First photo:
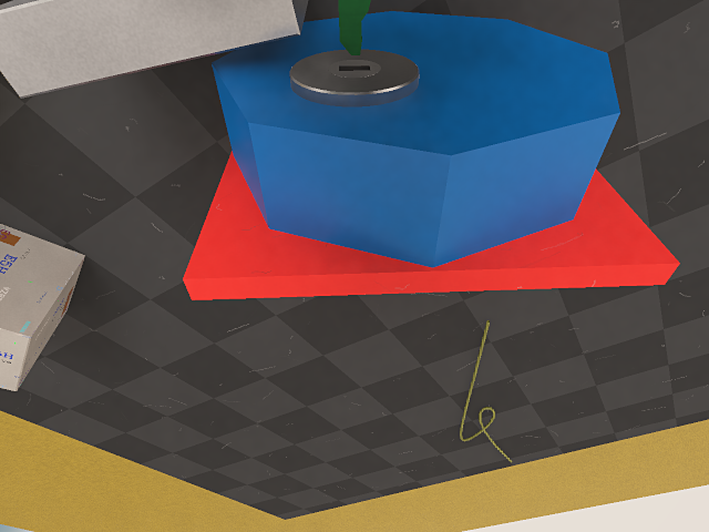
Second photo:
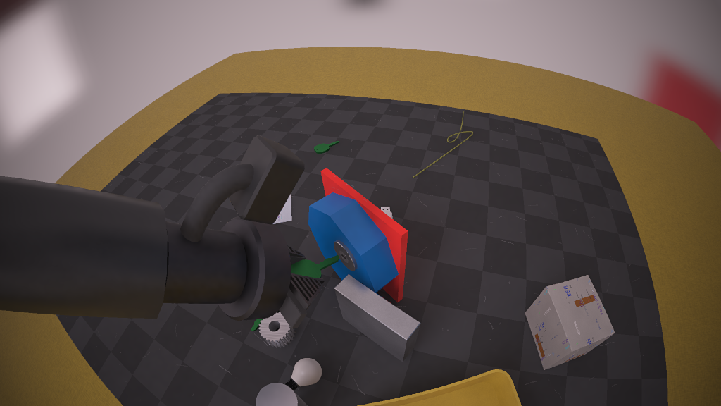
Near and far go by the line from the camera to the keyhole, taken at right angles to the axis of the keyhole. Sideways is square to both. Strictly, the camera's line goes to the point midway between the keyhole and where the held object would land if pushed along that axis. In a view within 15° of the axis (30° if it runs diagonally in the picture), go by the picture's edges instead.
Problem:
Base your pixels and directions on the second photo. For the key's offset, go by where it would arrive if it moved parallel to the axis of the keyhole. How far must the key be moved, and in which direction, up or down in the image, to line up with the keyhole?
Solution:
2.6 mm down
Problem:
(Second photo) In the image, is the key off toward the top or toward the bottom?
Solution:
Top
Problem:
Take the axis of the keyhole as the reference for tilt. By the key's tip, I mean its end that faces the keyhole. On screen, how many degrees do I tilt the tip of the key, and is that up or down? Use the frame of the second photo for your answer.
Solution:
6°, up
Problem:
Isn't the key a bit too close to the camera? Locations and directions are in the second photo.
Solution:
Yes
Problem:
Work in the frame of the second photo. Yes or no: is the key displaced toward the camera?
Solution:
Yes
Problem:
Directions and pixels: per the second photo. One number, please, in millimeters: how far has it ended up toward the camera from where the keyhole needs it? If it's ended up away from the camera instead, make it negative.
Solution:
+3.6 mm
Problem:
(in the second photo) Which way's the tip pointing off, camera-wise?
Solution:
Away from the camera.
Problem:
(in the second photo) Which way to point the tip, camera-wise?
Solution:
Toward the camera.
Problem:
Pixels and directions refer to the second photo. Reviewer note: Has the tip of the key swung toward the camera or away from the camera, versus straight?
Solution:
The tip has swung 9° away from the camera.
